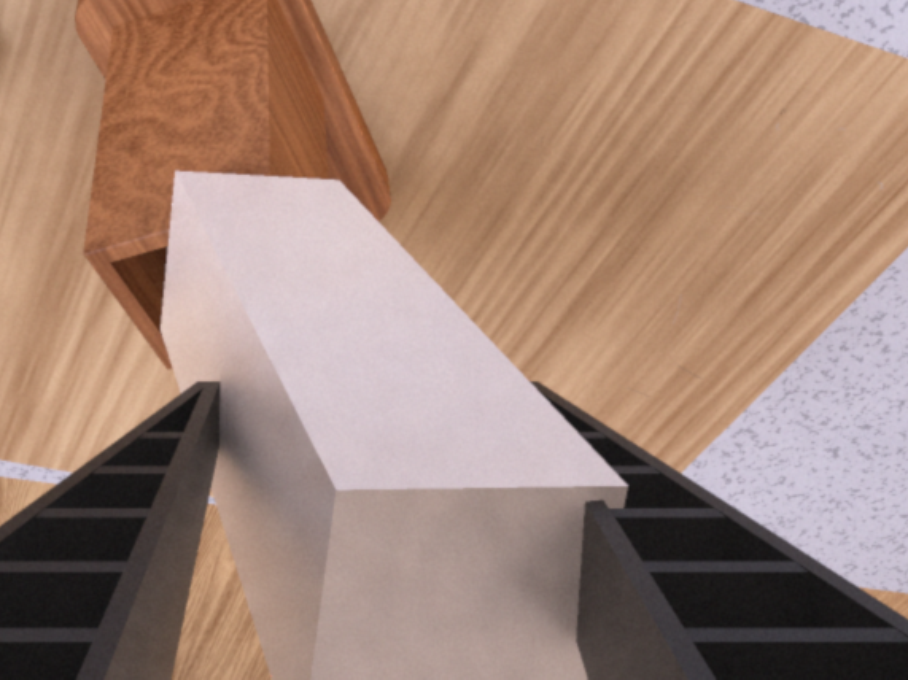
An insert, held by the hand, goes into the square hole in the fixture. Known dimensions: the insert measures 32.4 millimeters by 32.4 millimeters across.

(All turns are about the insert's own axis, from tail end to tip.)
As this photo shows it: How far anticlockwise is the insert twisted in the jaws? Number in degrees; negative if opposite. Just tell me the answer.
-7

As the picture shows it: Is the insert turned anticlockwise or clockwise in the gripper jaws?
clockwise

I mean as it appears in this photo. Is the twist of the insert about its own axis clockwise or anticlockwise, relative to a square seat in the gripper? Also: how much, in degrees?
clockwise, 7°
